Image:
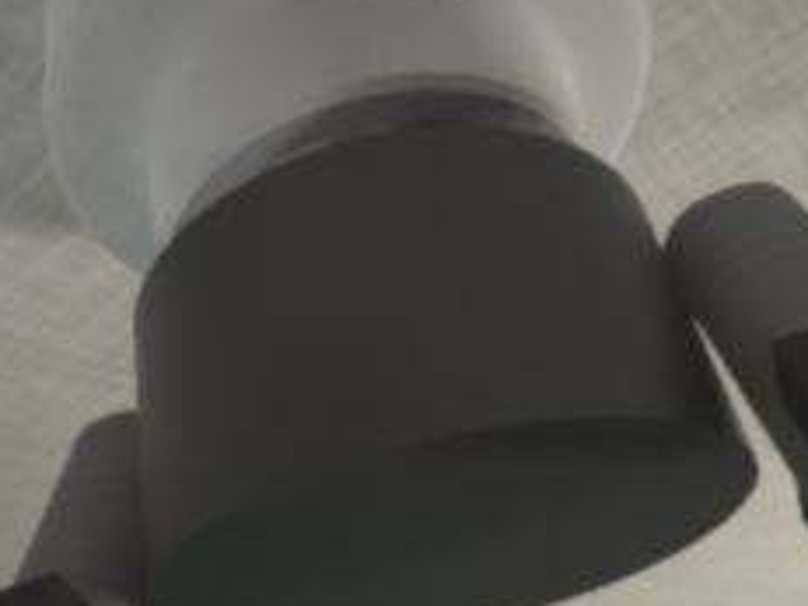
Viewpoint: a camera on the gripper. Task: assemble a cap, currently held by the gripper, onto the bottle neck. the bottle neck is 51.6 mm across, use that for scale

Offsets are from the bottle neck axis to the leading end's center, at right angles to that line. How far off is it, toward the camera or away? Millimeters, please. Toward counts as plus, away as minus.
-1.1 mm
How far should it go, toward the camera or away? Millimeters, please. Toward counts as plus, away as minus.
+1.1 mm
